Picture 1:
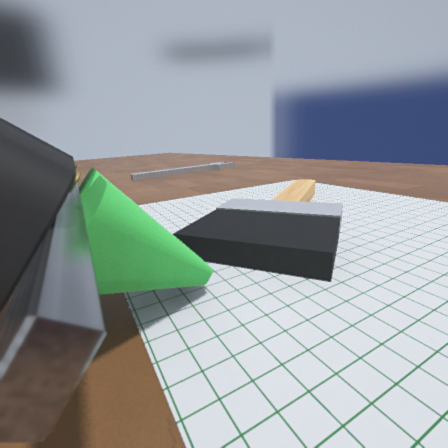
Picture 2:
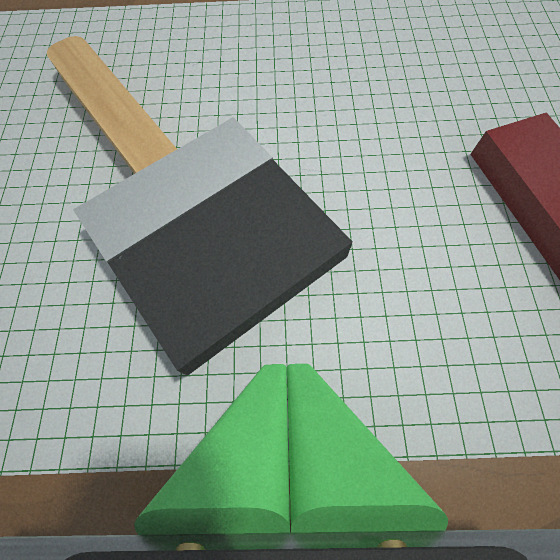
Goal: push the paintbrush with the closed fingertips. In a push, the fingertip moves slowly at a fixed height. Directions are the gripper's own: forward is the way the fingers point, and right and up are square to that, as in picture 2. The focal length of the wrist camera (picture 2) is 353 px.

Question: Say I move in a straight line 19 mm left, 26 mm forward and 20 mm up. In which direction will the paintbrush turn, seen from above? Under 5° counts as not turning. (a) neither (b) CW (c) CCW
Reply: a

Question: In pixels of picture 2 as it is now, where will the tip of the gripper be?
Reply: (229, 274)

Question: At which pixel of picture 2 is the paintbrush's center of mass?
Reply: (177, 190)

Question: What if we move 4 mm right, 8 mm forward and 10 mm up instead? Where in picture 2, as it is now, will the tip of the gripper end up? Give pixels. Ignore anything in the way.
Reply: (299, 328)

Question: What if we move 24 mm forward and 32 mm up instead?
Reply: (283, 242)

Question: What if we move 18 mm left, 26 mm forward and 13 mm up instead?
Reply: (233, 290)
